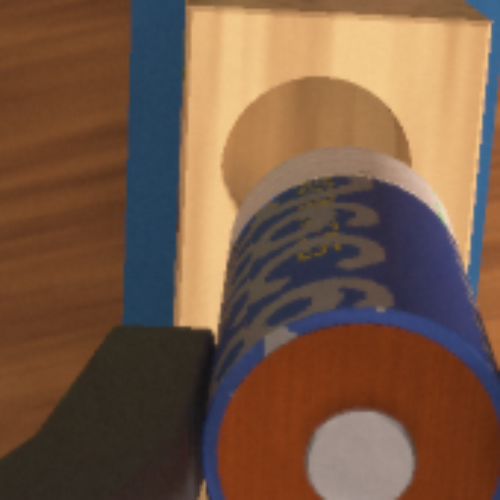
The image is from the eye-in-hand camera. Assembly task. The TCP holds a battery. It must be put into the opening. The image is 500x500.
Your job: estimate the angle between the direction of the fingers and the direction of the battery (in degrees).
3

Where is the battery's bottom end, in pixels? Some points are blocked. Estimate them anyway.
[341, 253]

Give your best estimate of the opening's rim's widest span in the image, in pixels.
191

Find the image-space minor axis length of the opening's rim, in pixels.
183

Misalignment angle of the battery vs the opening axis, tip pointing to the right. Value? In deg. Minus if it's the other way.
5

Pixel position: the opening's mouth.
[316, 170]

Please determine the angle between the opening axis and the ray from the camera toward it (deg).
16

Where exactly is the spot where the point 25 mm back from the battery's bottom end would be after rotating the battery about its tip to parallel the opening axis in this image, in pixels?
[369, 333]

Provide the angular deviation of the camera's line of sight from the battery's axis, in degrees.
19

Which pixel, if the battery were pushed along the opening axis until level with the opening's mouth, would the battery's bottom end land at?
[309, 161]

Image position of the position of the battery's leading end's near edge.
[305, 151]

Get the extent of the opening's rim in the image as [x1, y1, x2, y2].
[221, 76, 411, 260]

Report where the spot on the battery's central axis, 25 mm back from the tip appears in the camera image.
[349, 337]

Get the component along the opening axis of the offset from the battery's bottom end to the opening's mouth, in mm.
42.4

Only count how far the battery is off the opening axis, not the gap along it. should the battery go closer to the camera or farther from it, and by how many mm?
farther from the camera, 1.7 mm

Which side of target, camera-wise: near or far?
Near.
